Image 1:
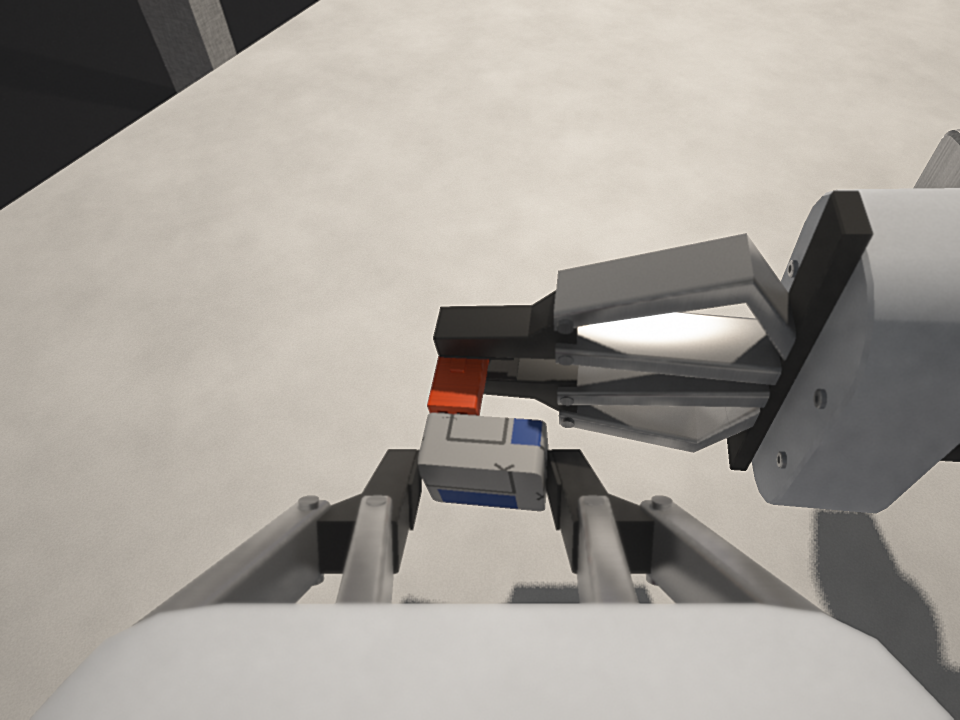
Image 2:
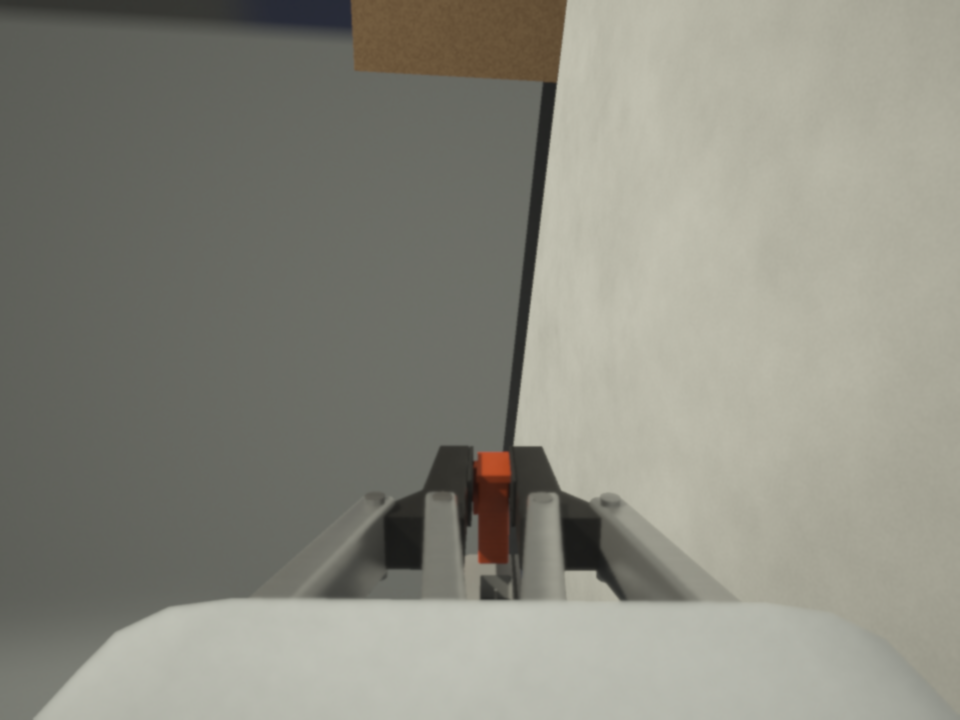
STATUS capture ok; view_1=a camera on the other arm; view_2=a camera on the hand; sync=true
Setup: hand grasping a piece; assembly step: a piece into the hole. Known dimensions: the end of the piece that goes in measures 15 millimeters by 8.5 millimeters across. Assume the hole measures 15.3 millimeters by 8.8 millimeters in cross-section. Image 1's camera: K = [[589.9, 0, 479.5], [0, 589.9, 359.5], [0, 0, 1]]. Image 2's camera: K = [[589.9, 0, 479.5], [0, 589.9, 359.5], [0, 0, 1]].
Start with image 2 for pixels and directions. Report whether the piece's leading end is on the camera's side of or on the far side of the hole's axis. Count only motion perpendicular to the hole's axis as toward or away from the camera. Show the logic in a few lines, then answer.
Image 2: tip at [492, 550], hole at [495, 591]
Image 1: tip at [452, 414], hole at [492, 432]
Let g be the gap along the axis, d the offset away from image 2's camera, and s the offset to the right in image 2
s ≈ -0.9 mm
In image 2 it looks 11.1 mm out along the axis: 0.82 g + 0.57 d = 11.1
In image 1 it looks -12.5 mm across the axis (right is positive): -0.98 d + 0.2 s = -12.5
Solving: g = 4.8 mm, d = 12.6 mm
Final answer: Far side

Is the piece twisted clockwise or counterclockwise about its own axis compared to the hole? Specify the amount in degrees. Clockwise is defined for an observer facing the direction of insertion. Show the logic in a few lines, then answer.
Across its tip, its midline runs from [478, 549] to [507, 550]
Matched to the hole, that would run from [478, 549] to [507, 550]
So it's rolled about 0°
Final answer: 0 degrees

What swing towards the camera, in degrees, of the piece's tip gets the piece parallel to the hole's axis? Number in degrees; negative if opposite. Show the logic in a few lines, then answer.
If it were straight, the piece would be seen about 59° from end-on
It's seen about 59° from end-on
Its back end leans 59 - 59 = 0°
Final answer: 0
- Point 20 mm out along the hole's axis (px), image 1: [500, 375]
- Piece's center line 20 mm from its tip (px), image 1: [463, 360]
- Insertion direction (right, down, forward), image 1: [-0.15, 0.81, -0.56]
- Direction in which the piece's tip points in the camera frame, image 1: [-0.15, 0.81, -0.56]
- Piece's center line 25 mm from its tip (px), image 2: [493, 469]
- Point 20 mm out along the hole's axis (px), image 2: [496, 523]
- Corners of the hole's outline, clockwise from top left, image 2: [479, 574], [511, 575], [513, 609], [479, 609]
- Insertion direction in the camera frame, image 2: [0.00, 0.97, 0.23]
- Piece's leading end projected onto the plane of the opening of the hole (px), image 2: [492, 564]
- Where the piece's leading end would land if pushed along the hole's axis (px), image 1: [450, 428]
